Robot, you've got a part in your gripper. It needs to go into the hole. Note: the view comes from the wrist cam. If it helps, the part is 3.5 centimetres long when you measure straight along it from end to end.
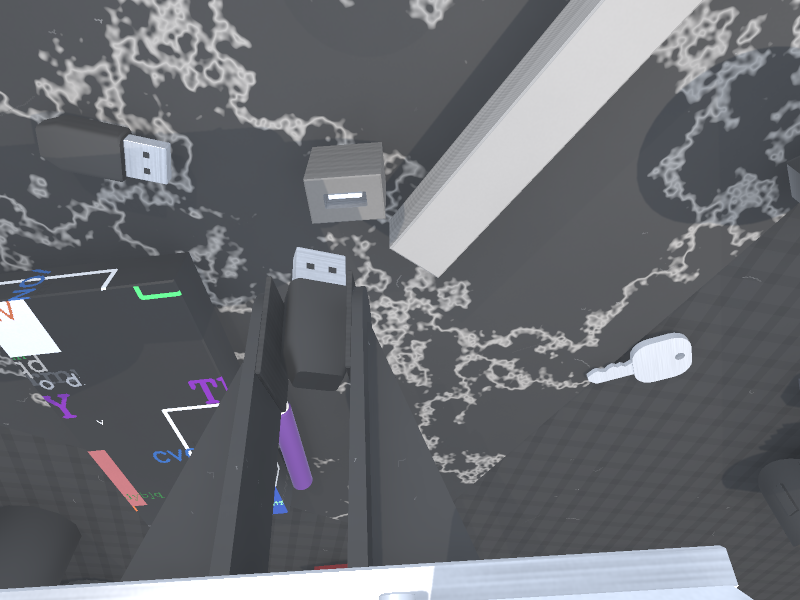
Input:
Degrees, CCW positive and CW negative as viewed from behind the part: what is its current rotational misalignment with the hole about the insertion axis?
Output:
-24°
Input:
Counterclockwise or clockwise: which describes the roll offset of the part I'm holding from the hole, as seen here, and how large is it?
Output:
Clockwise, 24°.
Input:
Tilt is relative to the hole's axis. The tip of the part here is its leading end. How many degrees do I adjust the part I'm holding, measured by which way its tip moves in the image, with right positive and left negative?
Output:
7°
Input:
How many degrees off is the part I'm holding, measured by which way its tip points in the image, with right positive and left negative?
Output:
-7°
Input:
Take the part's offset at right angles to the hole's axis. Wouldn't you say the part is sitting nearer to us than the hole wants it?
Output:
No
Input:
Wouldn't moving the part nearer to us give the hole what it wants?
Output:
Yes
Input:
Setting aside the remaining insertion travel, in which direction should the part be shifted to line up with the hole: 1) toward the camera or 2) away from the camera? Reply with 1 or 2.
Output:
1
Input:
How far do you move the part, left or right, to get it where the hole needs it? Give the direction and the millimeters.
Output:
4.4 mm right
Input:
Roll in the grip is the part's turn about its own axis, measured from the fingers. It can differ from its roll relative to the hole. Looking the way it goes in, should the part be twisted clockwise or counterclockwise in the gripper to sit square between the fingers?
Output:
It should be twisted counterclockwise in the gripper.
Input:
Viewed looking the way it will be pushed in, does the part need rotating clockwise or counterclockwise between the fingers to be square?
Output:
counterclockwise
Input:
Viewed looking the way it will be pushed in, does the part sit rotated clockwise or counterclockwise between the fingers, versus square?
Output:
clockwise
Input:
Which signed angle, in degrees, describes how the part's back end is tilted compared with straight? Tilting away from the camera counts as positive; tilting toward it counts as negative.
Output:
+12°
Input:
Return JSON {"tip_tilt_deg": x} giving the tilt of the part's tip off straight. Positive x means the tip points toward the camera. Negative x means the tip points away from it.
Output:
{"tip_tilt_deg": 12}
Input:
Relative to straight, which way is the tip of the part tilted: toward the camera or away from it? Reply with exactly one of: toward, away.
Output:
toward
